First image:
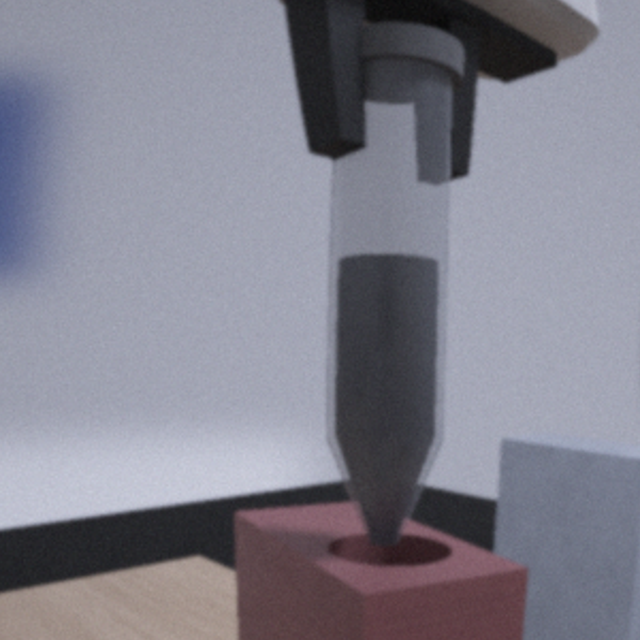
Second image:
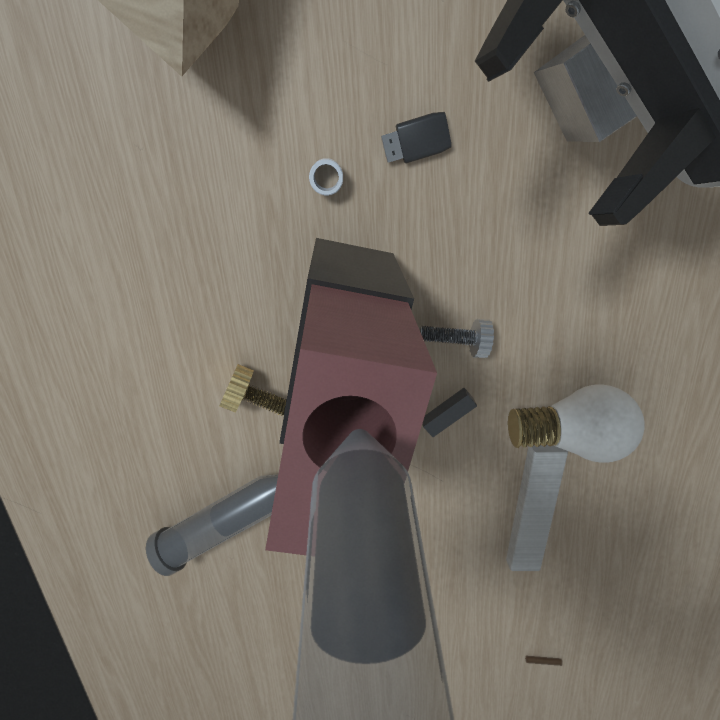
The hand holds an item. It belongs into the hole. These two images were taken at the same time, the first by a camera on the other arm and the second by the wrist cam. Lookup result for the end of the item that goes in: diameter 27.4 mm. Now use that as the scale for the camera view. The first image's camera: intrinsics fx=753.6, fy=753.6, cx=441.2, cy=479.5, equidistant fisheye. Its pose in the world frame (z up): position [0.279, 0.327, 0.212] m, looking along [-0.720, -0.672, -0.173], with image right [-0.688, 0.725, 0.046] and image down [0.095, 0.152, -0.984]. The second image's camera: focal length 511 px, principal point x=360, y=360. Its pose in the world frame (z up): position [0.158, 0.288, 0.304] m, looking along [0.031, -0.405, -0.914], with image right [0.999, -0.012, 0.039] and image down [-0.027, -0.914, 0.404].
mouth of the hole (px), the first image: x=389, y=548
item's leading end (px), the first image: x=383, y=542
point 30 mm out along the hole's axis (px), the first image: x=394, y=424
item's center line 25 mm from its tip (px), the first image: x=384, y=437
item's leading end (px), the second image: x=359, y=438
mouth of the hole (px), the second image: x=349, y=437
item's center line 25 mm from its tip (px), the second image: x=362, y=491
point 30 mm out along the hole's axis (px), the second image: x=352, y=498
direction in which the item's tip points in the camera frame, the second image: [-0.03, -0.44, 0.90]
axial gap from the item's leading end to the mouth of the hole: 2 mm
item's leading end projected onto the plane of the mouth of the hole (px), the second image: x=359, y=434
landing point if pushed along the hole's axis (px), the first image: x=383, y=551
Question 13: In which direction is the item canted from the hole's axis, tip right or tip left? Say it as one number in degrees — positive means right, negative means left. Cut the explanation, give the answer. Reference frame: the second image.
1
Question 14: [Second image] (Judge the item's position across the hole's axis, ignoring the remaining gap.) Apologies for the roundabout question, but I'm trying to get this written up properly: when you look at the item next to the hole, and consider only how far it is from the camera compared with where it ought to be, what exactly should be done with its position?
Move it farther from the camera
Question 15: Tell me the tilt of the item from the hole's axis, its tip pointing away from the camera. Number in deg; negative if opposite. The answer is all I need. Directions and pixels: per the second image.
-2
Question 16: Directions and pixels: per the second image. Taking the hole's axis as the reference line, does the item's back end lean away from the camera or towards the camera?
away
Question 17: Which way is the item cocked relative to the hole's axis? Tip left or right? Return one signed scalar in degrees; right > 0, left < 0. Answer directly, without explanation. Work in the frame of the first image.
1
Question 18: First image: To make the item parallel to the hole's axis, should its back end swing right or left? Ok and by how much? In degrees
1° right
